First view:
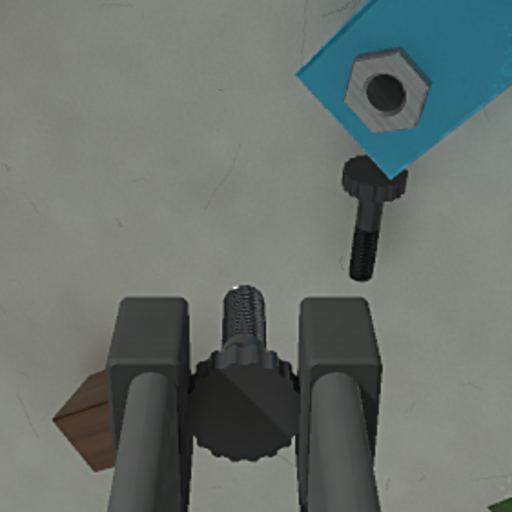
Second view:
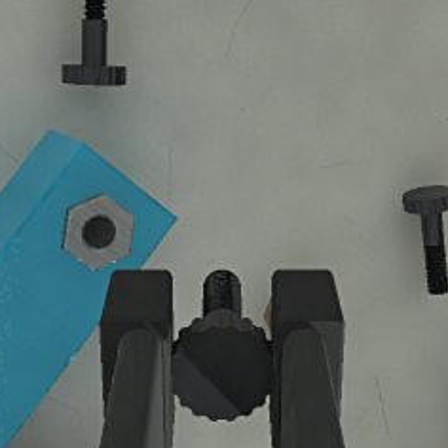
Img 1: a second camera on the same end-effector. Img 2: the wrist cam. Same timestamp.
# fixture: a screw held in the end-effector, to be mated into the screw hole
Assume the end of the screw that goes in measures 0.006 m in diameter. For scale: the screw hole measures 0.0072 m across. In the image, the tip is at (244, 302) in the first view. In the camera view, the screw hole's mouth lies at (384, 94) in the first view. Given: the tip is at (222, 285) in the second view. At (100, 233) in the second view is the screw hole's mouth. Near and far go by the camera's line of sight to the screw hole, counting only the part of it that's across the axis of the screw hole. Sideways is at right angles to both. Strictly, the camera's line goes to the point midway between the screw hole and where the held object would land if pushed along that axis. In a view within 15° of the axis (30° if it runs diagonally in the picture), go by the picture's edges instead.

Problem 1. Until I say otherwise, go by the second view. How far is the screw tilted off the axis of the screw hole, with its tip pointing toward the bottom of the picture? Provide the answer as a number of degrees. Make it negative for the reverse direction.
-21
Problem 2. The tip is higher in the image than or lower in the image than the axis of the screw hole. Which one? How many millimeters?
Higher, 3.3 mm
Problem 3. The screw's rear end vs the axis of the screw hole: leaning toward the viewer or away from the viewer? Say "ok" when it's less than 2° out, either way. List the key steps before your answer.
Tip at (222, 285)
20 mm back along its center line: (222, 344)
If it were straight, that would be at (280, 319)
The difference has a component of 29.6 px toward the viewer
At about 6.22 px/mm, that's 29.6 / 6.22 = 4.8 mm
Its rear end leans asin(4.8 / 20) = 14° that way, so its tip points away from the viewer
Answer: Toward
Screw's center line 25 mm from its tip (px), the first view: (244, 397)
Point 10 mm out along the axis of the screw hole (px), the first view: (366, 118)
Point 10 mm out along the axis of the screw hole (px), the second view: (115, 242)
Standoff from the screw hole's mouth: 63.5 mm
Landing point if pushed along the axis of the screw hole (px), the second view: (99, 214)
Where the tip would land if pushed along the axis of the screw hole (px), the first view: (382, 115)
